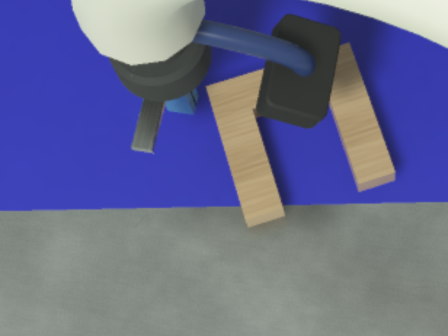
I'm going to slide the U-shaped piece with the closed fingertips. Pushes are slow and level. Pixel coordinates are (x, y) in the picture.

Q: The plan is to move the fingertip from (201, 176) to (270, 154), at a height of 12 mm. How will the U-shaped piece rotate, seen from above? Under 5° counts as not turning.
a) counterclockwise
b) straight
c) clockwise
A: a
